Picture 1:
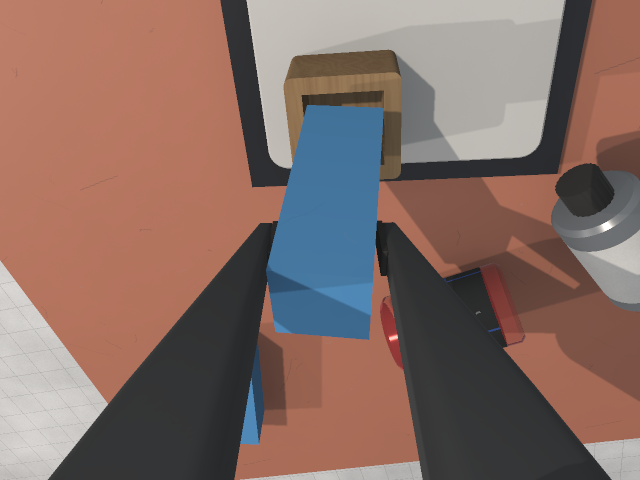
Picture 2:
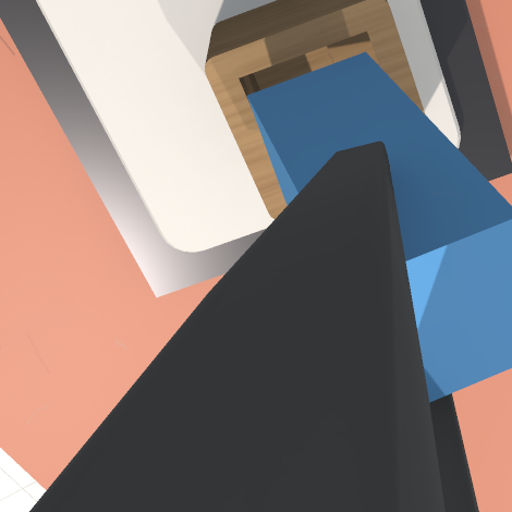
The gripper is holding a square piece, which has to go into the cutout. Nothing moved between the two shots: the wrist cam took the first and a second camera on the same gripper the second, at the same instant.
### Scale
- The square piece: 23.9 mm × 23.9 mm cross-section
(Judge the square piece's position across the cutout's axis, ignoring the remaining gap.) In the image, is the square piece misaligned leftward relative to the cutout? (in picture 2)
Yes

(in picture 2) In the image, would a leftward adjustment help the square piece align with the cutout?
No

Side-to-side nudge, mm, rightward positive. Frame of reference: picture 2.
0.7 mm

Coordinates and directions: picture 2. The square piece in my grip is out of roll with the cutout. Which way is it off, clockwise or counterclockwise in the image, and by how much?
Clockwise, by 4°.

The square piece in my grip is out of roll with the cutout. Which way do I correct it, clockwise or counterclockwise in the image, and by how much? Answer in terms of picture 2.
Counterclockwise, by 4°.

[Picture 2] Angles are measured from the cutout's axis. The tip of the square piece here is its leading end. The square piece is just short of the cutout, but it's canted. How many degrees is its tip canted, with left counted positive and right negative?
+11°

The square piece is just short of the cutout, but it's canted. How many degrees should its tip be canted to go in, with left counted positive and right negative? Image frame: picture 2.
-11°

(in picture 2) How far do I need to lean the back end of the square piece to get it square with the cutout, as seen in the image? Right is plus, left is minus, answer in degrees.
-11°

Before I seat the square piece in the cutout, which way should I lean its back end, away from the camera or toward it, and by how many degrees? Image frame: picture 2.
Toward the camera, by 2 degrees.

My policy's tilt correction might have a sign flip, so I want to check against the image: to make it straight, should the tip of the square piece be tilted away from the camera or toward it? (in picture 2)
The tip should be tilted away from the camera.

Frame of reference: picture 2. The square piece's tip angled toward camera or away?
toward
